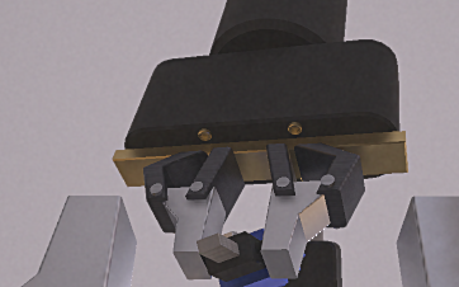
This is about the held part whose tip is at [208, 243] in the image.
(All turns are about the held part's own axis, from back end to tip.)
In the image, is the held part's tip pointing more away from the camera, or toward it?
toward
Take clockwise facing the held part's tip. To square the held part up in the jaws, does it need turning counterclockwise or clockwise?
clockwise
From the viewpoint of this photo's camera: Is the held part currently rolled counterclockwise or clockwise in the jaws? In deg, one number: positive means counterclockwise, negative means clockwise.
17
